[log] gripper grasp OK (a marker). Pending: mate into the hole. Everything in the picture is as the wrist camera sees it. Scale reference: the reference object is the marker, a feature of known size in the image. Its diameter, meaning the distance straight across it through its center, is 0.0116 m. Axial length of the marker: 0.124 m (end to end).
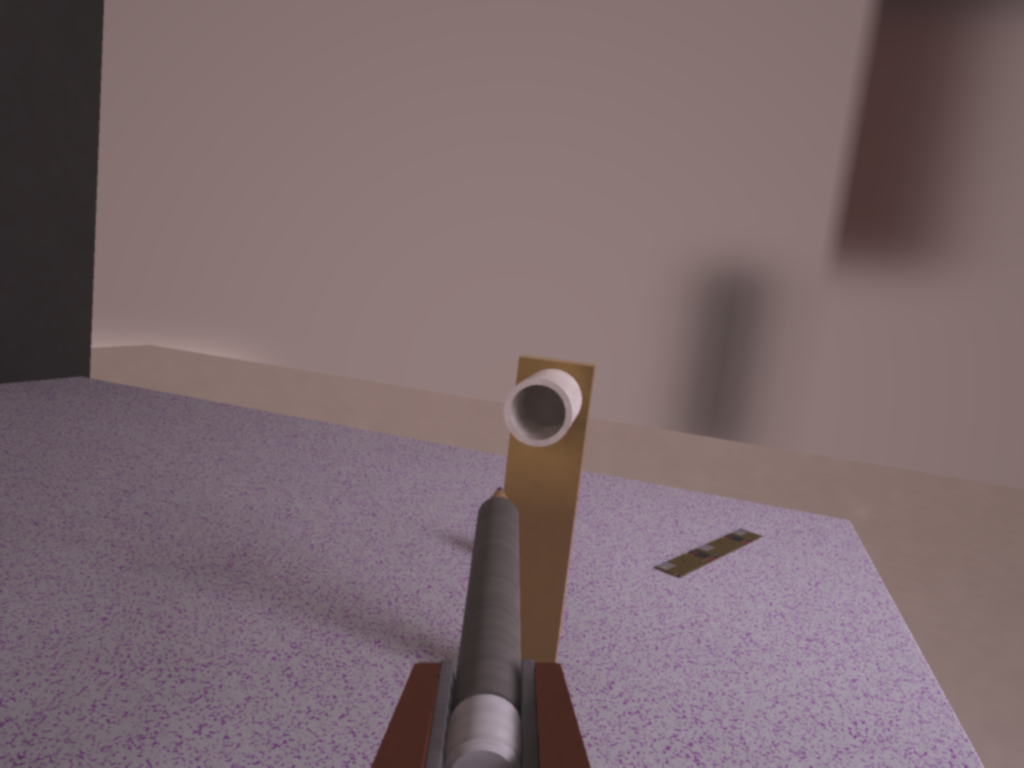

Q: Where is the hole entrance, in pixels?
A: [537, 412]

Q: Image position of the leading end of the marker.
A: [499, 489]

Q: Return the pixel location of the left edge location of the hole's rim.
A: [510, 411]

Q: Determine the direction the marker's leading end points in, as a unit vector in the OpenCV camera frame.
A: [0.00, -0.19, 0.98]

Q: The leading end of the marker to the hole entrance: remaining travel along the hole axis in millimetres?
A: Can't tell exactly when looking along the axis: roughly 2 to 26 mm. A side view would settle it.

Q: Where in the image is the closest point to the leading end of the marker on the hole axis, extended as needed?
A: [532, 418]

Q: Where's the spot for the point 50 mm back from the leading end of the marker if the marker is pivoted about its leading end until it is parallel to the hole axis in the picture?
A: [459, 540]

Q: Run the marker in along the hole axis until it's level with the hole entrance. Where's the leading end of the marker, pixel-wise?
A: [506, 480]

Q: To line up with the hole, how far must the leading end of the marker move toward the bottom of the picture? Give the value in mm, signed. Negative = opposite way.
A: -23

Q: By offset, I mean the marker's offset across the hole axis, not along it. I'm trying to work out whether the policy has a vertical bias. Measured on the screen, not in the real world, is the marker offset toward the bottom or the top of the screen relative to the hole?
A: Bottom

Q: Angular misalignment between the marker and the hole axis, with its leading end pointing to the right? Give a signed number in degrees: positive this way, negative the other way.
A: -10.3

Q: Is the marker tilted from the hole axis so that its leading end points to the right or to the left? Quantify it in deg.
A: Left, 10.3°

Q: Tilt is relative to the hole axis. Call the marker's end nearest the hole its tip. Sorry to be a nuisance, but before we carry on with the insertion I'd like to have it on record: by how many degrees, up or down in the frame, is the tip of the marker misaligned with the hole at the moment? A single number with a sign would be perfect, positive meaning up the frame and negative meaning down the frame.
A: +4.7°
